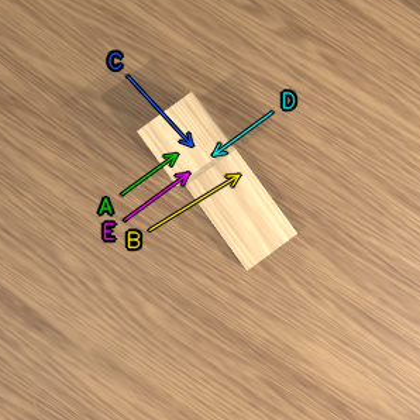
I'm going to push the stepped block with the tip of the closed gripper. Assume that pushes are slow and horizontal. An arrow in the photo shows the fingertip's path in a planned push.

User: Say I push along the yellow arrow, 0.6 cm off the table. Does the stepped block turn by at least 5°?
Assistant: Yes.
